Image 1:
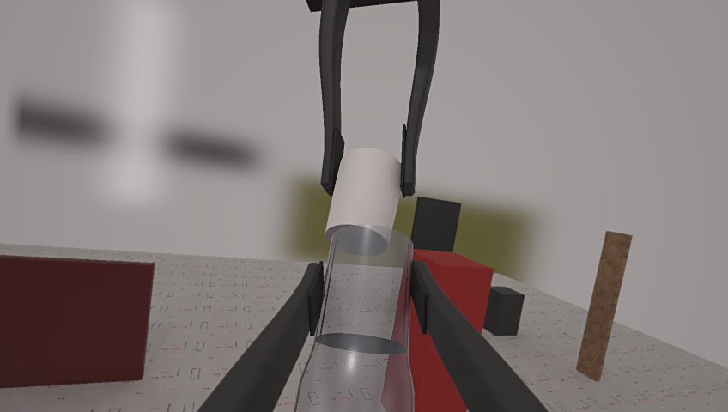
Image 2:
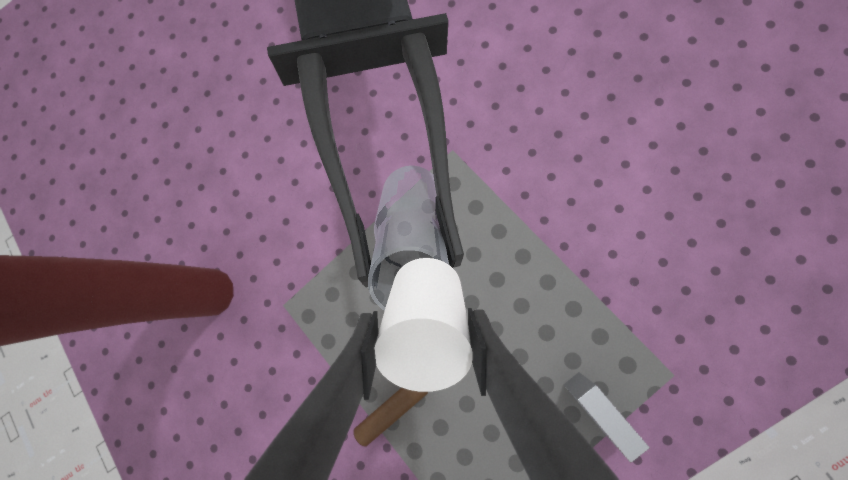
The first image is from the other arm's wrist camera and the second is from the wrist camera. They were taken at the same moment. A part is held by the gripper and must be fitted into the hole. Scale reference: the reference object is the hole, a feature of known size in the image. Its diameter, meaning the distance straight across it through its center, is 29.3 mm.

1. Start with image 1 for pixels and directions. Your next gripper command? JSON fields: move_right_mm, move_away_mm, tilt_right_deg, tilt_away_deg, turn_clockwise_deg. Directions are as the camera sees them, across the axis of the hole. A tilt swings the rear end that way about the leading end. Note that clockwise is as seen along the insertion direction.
{"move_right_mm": 6.5, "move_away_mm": -2.2, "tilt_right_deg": -4, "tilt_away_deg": -3, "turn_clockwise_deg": 0}
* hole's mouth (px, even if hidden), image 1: (372, 243)
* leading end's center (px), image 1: (356, 241)
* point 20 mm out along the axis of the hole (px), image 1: (376, 201)
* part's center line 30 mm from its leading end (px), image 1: (368, 184)
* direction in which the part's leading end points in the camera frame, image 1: [-0.18, 0.83, -0.53]
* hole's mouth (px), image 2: (409, 283)
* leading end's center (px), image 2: (427, 286)
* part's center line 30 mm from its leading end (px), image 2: (424, 339)
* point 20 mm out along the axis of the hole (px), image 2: (408, 313)
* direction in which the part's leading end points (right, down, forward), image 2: [0.04, -0.49, 0.87]
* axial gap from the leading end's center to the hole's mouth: 1 mm
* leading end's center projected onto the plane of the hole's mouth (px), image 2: (427, 285)
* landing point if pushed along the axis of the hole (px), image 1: (355, 244)

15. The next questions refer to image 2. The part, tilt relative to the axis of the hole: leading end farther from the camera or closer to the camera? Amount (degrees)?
closer, 3 degrees

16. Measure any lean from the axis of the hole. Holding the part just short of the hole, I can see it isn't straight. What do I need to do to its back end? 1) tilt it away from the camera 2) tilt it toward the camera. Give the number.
2

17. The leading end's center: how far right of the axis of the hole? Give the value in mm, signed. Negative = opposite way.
7

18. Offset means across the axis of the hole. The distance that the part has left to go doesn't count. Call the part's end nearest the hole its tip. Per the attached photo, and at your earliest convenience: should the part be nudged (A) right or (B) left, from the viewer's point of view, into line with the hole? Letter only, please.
B
